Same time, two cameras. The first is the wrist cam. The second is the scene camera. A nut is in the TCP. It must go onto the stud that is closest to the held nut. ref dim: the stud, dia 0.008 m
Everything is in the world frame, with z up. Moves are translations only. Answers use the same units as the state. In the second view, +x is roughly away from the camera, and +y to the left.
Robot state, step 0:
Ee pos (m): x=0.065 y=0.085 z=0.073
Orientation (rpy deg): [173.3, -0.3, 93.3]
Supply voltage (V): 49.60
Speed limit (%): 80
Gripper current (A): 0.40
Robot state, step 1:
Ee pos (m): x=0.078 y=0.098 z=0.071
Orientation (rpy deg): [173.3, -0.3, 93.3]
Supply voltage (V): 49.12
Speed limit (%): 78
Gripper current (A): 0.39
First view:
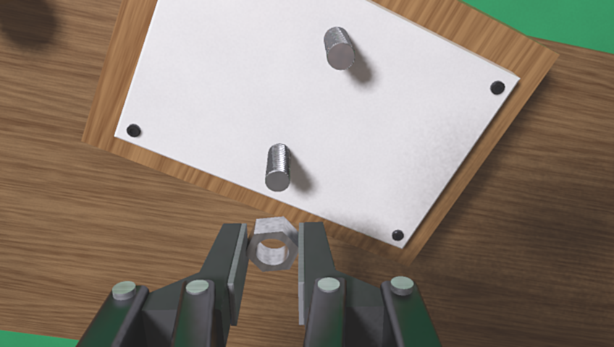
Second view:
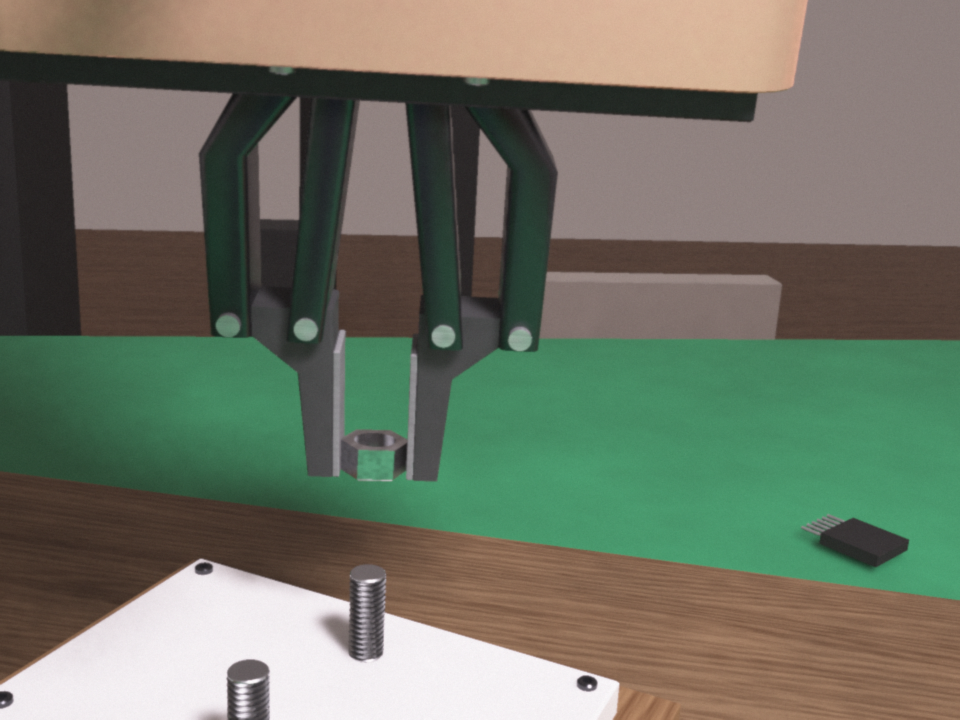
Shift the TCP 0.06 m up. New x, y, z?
x=0.078 y=0.098 z=0.131

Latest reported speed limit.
78%

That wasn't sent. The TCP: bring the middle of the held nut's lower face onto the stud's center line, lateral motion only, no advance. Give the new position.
x=0.073 y=0.098 z=0.071
